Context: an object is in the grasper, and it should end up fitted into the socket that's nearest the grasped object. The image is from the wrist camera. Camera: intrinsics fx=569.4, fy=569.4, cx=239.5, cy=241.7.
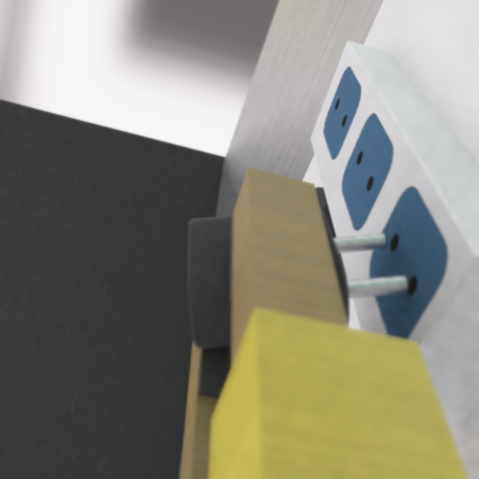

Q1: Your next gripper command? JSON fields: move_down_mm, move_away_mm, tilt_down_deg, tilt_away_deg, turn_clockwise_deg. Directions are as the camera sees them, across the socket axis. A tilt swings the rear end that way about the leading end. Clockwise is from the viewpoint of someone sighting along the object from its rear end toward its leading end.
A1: {"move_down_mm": 0.0, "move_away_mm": 0.0, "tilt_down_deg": -18, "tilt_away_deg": -7, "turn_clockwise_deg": 0}
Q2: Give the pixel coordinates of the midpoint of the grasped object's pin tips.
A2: (395, 261)
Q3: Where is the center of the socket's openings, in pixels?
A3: (402, 263)
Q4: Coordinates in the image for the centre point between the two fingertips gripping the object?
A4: (247, 266)
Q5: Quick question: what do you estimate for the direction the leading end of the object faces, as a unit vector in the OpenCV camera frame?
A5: [1.00, -0.09, 0.02]
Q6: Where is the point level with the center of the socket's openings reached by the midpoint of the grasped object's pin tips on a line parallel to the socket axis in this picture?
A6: (402, 263)
